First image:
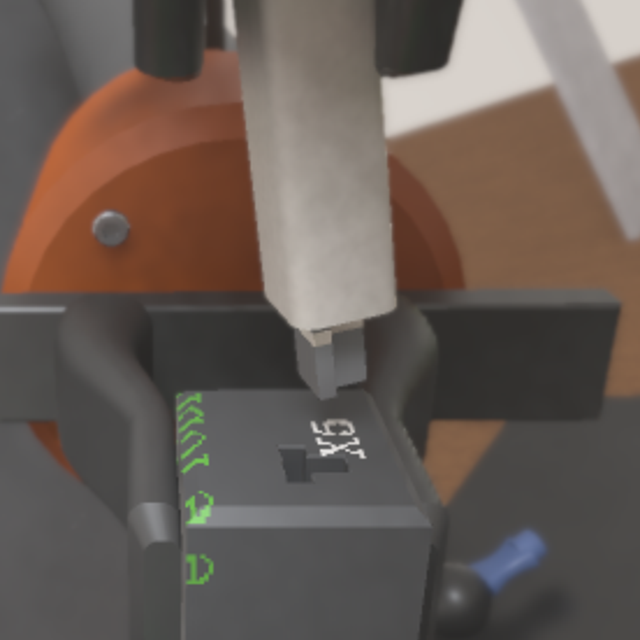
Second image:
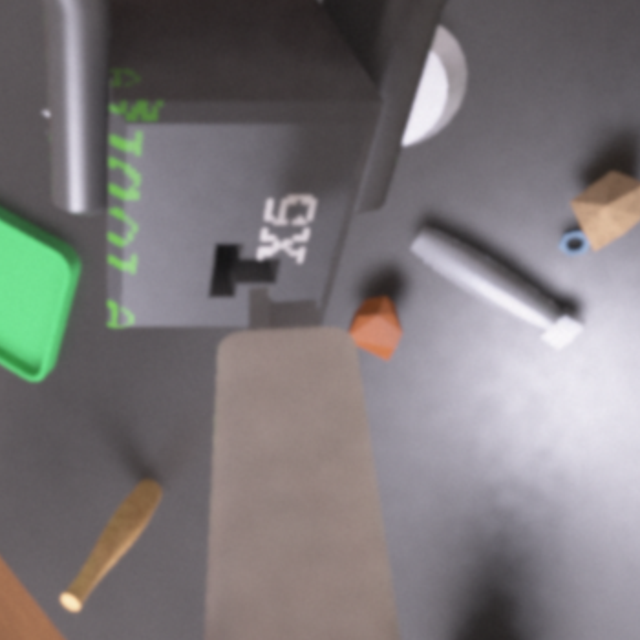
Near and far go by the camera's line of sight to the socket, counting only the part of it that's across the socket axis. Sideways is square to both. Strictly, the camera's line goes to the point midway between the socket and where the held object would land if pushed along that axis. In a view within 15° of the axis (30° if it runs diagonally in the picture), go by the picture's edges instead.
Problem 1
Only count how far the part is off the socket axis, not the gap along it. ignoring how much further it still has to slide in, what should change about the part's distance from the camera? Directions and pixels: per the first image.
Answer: make it closer

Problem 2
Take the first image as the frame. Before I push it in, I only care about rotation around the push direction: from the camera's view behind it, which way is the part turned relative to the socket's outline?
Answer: Counterclockwise

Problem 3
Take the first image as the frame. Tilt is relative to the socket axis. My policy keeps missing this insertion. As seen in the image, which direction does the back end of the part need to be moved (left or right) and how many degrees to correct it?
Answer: Right, 8 degrees

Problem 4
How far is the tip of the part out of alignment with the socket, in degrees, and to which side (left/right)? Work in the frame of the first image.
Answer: 8 degrees, right

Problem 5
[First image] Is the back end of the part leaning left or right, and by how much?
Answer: Left, 8°

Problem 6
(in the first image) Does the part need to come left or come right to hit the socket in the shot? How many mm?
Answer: Left, 1.2 mm

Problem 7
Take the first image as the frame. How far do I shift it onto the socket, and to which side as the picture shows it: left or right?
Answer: 1.2 mm to the left

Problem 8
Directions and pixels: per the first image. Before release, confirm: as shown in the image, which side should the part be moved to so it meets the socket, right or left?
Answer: Left
